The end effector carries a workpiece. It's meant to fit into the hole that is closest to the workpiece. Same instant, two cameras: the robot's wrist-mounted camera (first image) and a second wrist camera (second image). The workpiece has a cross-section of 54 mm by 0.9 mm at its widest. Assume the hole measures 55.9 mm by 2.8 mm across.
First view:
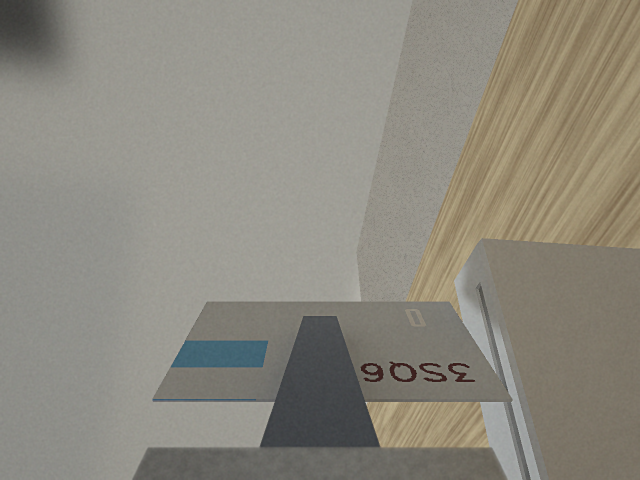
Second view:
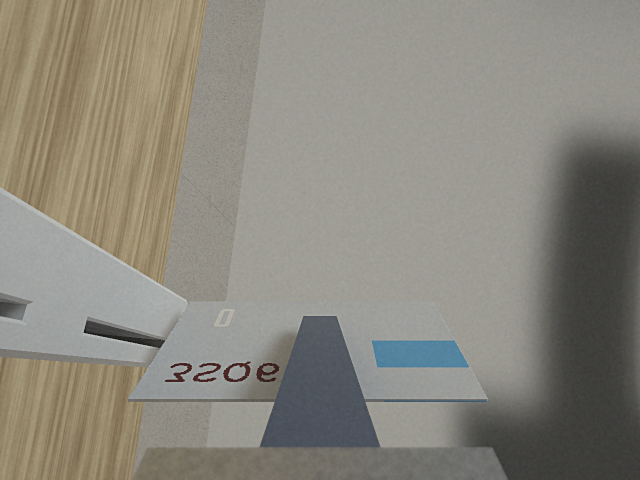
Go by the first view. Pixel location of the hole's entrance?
(499, 370)

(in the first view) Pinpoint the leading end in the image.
(475, 342)

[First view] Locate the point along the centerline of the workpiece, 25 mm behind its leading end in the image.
(390, 342)

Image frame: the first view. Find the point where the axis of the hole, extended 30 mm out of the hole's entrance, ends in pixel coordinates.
(395, 365)

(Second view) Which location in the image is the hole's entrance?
(136, 337)

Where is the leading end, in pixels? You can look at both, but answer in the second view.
(164, 342)

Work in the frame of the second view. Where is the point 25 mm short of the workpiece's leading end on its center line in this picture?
(249, 342)

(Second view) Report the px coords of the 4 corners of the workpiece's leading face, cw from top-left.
(189, 303), (189, 305), (129, 398), (129, 395)

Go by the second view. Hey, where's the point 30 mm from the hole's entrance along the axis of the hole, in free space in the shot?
(243, 348)

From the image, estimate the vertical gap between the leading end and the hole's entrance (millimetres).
5

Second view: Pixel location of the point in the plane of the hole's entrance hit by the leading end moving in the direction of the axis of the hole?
(147, 340)

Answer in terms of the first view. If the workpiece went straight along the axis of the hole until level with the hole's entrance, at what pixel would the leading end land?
(492, 342)

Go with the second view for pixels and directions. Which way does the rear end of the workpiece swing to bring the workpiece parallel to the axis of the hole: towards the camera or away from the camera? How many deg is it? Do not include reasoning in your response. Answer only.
0.0°

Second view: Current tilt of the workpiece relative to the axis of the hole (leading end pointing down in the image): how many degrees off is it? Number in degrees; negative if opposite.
5.7

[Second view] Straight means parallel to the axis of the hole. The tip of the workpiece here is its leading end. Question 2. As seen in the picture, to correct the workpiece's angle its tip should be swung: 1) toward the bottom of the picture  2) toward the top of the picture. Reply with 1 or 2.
2

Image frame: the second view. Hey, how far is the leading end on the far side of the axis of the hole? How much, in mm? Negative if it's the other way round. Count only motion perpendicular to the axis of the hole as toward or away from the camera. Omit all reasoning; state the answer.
8

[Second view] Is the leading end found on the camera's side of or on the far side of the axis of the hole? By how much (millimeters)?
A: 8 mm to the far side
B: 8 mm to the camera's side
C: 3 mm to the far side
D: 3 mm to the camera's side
A

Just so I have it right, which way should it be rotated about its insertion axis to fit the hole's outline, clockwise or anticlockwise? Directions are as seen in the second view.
Clockwise

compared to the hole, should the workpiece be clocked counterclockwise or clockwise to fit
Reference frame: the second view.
clockwise
